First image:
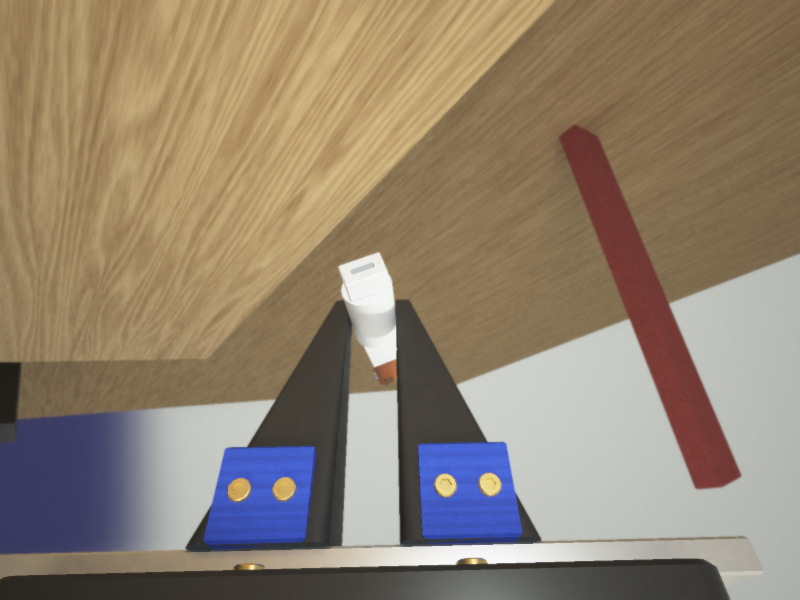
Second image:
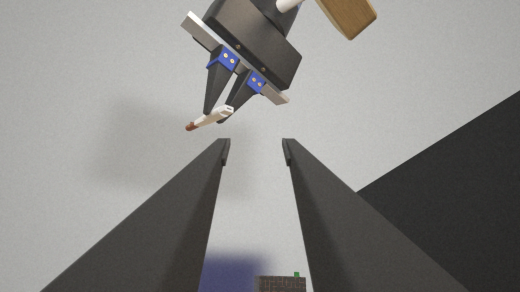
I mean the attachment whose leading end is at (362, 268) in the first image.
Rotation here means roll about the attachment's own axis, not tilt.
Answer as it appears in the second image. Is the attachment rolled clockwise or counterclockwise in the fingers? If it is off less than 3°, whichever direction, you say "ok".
counterclockwise
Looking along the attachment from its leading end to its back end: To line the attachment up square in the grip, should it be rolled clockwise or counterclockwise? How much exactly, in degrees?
clockwise, 19.8°
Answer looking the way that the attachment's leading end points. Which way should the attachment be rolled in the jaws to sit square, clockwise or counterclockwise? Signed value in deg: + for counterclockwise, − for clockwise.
19.8
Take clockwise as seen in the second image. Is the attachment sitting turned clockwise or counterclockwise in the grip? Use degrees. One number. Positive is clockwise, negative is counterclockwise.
-19.8
